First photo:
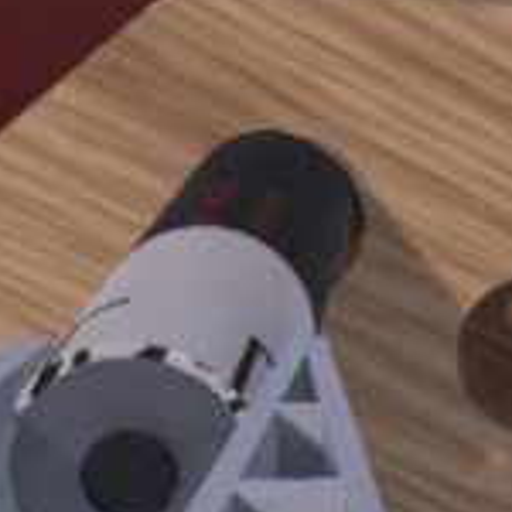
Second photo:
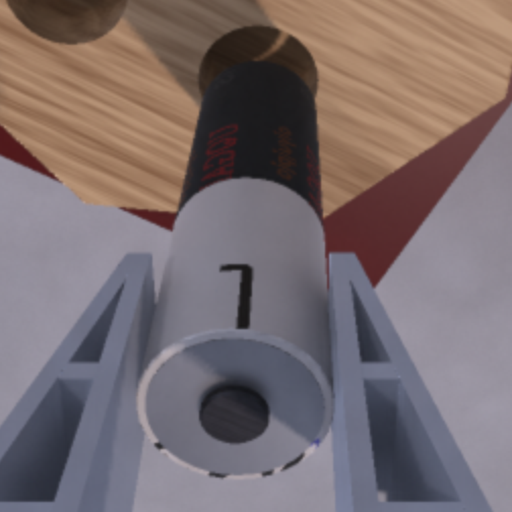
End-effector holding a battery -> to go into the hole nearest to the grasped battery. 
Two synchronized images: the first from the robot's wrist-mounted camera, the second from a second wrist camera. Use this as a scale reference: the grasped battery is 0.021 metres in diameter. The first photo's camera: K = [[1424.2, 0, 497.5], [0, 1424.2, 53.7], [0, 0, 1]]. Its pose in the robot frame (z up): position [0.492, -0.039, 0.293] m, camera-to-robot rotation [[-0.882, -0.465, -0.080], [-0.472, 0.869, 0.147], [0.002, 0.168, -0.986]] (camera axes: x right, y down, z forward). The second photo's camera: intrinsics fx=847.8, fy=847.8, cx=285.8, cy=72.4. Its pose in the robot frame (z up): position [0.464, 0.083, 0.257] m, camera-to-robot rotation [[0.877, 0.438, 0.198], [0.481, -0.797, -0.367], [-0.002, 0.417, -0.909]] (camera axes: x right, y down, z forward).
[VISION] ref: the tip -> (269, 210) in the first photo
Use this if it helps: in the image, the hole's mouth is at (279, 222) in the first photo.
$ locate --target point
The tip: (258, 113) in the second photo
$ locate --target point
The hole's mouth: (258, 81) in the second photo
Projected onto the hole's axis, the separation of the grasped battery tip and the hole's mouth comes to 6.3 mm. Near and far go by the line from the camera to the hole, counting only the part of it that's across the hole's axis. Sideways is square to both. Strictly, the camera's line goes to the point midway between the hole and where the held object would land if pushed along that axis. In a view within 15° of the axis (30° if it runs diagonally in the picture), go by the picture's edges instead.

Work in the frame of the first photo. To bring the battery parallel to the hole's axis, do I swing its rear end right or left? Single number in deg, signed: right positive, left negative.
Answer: -1
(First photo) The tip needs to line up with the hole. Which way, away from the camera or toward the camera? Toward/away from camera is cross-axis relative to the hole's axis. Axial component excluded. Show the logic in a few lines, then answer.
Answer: The first photo: tip at (269, 210), hole at (279, 222)
The second photo: tip at (258, 113), hole at (258, 81)
Let g be the gap along the axis, d the offset away from the first photo's camera, and s the offset to the right in the first photo
s ≈ -1.8 mm
In the first photo it looks -0.7 mm out along the axis: 0.32 g + 0.95 d + 0.01 s = -0.7
In the second photo it looks 5.7 mm out along the axis: 0.43 g - 0.82 d - 0.38 s = 5.7
Solving: g = 6.3 mm, d = -2.8 mm
Answer: Away
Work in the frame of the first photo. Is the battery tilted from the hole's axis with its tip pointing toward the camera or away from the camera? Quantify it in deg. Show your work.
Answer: Tip at (269, 210)
50 mm back along its center line: (185, 369)
If it were straight, that would be at (183, 361)
The difference has a component of 6.0 px away from the camera
At about 10.39 px/mm, that's 6.0 / 10.39 = 0.6 mm
Its rear end leans asin(0.6 / 50) = 1° that way, so its tip points toward the camera
Answer: Toward, 1°
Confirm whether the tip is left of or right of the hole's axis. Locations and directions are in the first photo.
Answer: Left
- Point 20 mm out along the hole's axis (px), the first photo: (253, 270)
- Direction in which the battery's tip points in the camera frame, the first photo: [-0.01, -0.18, 0.98]
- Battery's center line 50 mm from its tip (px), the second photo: (244, 289)
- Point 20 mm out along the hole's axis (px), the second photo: (254, 133)
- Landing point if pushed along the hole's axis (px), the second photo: (259, 97)
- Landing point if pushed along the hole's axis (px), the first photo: (276, 196)
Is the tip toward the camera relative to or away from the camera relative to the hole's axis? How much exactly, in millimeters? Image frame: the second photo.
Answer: Away, 3.4 mm
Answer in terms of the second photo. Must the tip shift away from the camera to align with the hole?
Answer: No
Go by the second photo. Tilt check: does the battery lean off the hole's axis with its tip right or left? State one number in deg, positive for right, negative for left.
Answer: 0
